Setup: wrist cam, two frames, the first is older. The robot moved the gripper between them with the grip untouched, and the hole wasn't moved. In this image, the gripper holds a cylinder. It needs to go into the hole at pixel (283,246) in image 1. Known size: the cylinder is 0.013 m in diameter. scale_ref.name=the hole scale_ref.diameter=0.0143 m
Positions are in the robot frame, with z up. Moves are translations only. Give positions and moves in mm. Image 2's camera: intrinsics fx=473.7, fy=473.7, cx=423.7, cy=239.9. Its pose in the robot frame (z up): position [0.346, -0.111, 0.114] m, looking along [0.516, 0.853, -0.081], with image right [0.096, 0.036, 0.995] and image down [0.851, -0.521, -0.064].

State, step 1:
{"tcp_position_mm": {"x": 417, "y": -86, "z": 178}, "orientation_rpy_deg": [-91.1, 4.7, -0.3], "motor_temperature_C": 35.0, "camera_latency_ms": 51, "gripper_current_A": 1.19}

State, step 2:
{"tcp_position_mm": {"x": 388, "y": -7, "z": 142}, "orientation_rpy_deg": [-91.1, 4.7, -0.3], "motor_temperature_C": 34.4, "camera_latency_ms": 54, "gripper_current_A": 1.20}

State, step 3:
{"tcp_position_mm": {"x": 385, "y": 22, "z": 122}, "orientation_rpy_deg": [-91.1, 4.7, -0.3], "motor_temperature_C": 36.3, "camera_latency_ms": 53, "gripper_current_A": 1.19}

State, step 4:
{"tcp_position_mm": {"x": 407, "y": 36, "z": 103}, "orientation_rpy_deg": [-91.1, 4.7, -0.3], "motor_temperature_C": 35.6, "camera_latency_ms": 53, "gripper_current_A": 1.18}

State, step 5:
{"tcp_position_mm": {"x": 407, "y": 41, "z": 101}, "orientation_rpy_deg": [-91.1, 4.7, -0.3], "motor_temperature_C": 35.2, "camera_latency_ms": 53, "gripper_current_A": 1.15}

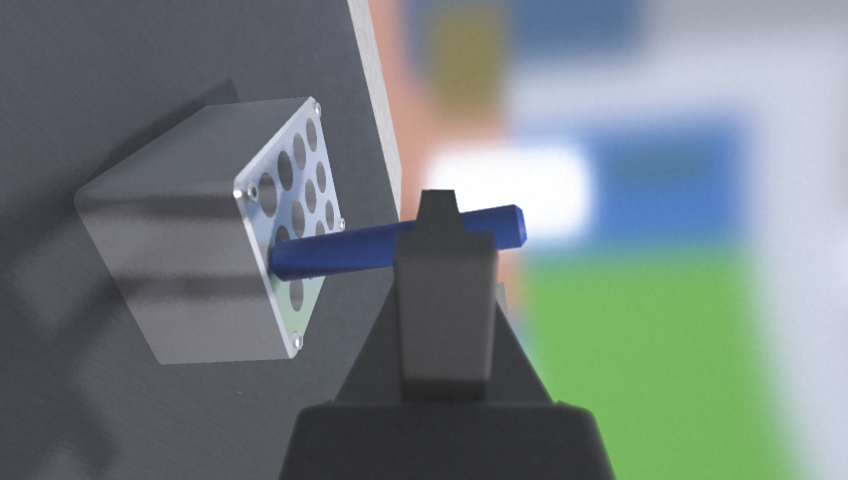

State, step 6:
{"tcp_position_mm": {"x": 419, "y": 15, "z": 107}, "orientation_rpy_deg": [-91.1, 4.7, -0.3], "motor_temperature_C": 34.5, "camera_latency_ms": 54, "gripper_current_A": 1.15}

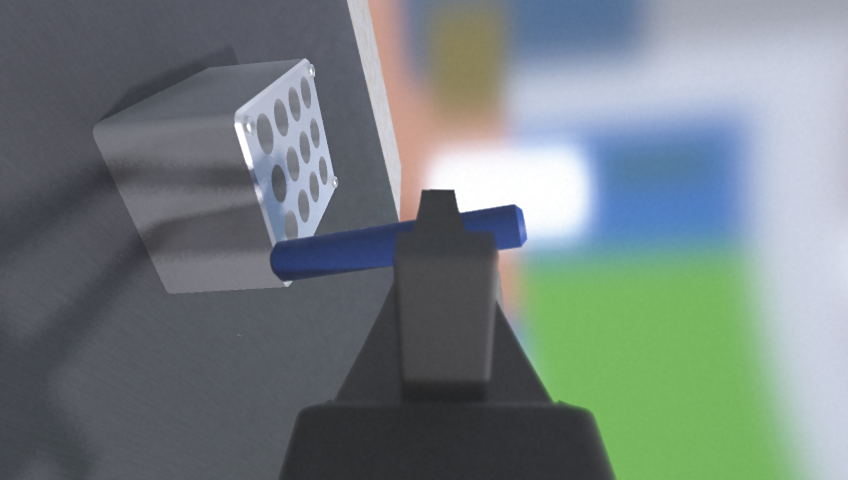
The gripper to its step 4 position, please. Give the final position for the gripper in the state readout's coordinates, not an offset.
{"x": 407, "y": 36, "z": 103}
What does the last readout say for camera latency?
54 ms
